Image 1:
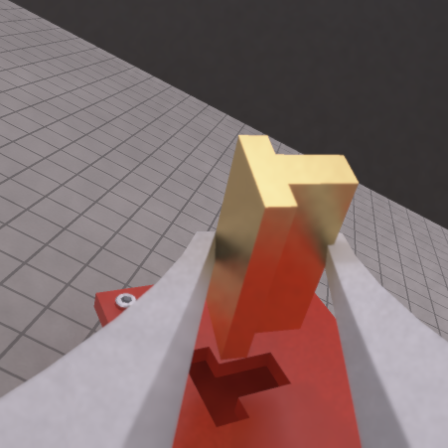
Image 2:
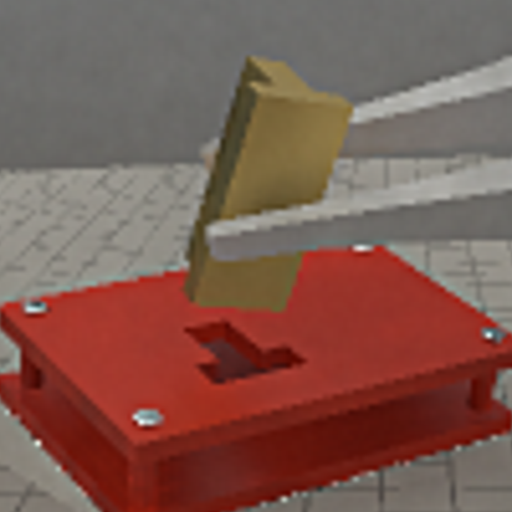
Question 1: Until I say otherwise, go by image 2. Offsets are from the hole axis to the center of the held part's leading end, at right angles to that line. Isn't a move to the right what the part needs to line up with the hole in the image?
Yes
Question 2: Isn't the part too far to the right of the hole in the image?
No
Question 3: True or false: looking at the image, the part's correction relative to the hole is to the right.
True
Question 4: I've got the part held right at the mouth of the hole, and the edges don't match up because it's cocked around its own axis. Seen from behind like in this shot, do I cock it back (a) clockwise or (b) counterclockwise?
b
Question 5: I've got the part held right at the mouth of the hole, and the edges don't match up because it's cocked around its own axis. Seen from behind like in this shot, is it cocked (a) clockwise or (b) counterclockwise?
a
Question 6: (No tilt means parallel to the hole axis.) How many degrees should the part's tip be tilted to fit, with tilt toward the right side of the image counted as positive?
11°
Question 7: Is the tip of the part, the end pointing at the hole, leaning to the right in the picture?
No
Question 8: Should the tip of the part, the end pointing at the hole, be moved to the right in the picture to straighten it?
Yes
